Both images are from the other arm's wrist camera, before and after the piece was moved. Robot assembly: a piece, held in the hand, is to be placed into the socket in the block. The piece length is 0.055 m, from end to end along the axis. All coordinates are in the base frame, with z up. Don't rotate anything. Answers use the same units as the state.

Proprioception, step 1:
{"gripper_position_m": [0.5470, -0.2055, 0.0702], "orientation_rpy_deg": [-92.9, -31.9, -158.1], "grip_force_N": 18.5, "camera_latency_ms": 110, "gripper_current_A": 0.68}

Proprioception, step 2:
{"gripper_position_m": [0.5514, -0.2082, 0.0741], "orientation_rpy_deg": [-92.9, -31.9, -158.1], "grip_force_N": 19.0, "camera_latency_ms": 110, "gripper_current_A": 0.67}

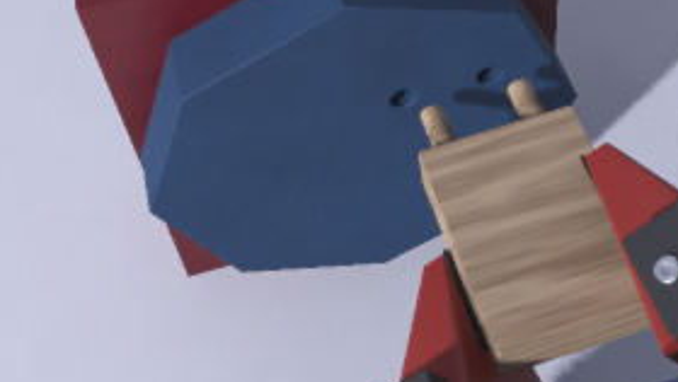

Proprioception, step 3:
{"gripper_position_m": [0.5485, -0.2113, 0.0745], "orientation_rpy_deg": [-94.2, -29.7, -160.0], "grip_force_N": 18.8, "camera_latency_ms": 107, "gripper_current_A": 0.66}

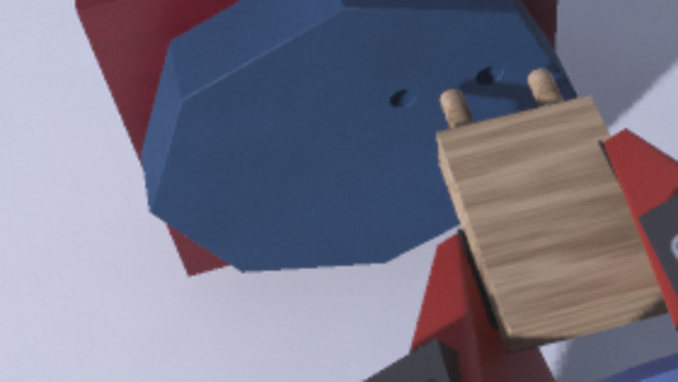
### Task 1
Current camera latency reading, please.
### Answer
107 ms
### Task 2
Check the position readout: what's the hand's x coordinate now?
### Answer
0.5485 m
